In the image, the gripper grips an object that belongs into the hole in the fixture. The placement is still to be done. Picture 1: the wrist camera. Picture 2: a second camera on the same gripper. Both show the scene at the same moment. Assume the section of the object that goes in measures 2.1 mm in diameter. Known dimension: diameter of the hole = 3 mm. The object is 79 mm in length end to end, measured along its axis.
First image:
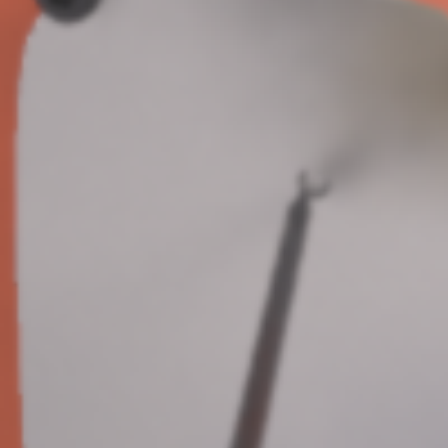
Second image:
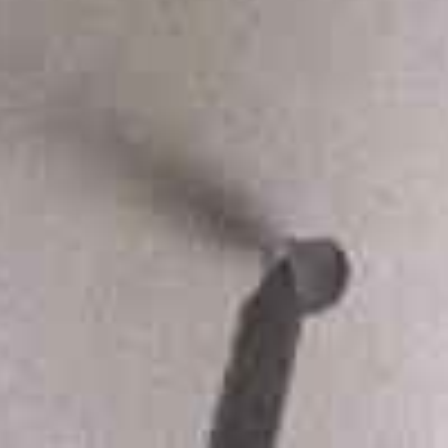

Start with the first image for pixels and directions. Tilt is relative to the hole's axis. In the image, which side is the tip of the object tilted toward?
Left
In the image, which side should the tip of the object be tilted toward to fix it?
Right
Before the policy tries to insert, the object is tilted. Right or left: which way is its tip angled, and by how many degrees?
Left, 9 degrees
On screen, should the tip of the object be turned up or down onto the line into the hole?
down
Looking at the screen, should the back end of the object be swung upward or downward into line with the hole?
upward
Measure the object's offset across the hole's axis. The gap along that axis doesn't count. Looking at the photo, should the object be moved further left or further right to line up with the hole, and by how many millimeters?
Further right, 1 mm
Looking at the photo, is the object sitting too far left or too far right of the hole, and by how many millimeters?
Too far left, 1 mm
